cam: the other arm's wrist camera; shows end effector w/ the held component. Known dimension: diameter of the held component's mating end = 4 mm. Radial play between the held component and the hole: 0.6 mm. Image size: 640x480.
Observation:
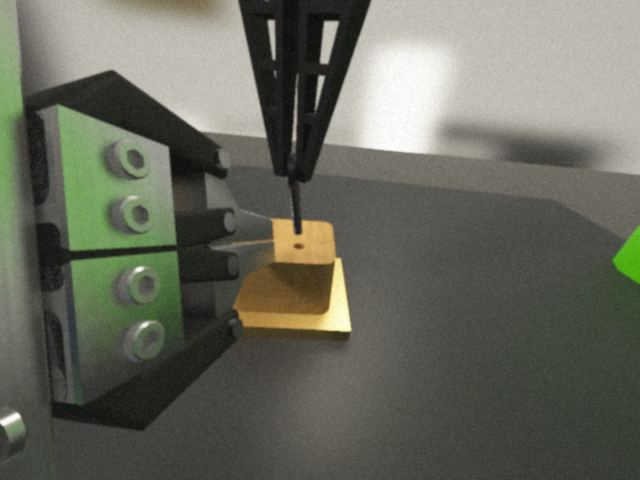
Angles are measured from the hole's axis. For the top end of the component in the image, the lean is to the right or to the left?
left
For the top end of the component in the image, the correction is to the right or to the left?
right
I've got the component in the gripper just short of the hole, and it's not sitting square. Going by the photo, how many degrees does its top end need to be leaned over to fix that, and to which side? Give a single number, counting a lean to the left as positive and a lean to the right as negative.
-5°
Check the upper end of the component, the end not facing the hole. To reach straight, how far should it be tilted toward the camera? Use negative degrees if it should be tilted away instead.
-10°
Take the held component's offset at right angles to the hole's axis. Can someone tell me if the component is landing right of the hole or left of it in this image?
It's landing left of it.
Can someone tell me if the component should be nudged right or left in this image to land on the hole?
It should be nudged right.
